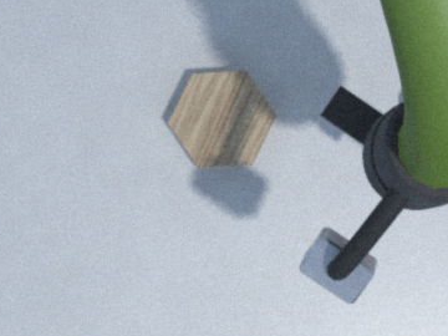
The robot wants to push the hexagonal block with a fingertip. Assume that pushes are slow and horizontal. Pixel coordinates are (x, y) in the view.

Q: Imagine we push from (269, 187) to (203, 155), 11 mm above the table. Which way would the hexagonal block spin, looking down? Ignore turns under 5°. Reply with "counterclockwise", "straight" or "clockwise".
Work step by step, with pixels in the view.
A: In the view, it goes mostly left.
The center of mass is at (222, 119).
The push's line passes below the center of mass.
Pushing left, below the center of mass, turns it clockwise.
Answer: clockwise
